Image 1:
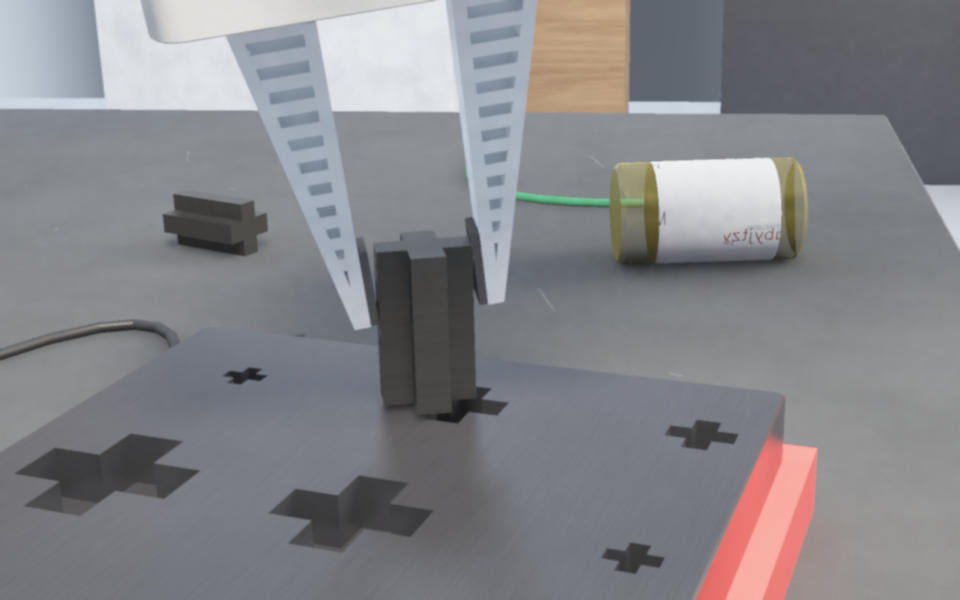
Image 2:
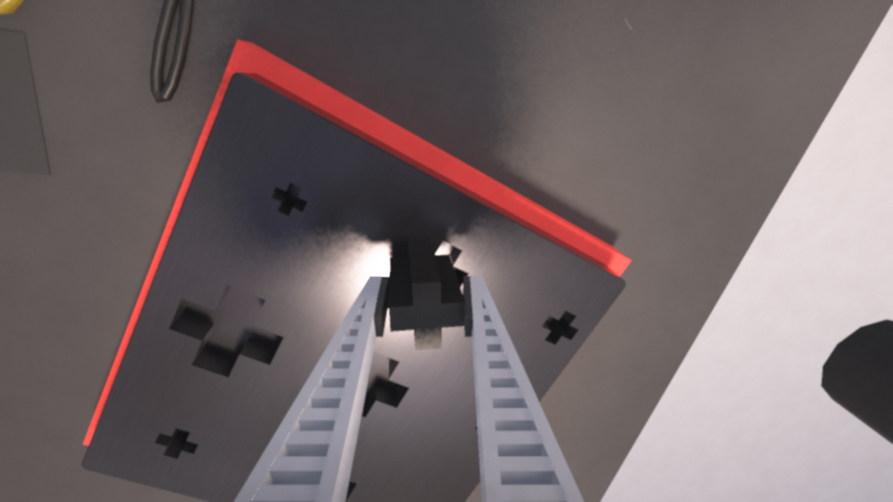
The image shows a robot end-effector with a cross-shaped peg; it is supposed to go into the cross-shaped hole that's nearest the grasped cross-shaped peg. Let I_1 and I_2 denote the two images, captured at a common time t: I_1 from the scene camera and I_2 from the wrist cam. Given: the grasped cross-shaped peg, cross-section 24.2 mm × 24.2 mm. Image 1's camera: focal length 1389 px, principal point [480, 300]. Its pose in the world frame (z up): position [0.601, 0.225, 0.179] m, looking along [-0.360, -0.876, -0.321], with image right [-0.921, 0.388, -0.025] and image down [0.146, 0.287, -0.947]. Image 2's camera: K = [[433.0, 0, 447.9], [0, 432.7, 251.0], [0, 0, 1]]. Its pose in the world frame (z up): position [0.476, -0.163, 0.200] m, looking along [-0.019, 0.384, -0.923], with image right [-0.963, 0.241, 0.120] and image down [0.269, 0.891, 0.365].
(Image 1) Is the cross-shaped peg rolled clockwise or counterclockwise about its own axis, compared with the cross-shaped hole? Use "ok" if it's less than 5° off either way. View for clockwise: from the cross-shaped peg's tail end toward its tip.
Counterclockwise
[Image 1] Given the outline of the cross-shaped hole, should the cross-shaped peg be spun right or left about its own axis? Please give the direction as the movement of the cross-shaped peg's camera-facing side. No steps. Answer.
Left
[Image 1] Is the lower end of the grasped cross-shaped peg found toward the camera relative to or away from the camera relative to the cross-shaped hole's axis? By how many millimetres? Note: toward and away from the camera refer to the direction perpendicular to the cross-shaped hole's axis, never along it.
Away, 2 mm
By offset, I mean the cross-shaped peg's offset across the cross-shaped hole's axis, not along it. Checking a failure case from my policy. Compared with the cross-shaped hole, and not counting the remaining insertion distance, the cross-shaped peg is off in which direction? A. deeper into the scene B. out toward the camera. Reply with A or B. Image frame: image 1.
A
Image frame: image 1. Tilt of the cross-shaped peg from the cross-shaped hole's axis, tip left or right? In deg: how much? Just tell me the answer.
0°
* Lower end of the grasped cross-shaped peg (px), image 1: [428, 395]
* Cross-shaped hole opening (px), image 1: [459, 403]
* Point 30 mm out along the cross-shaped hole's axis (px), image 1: [455, 294]
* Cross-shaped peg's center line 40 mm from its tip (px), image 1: [422, 249]
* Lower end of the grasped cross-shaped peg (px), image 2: [419, 265]
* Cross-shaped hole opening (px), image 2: [438, 270]
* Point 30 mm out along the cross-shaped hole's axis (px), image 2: [446, 304]
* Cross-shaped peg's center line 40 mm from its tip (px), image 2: [427, 314]
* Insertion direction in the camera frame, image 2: [-0.12, -0.37, 0.92]
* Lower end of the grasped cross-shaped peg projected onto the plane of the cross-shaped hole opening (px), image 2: [419, 264]
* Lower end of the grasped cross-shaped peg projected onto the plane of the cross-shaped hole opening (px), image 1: [428, 401]
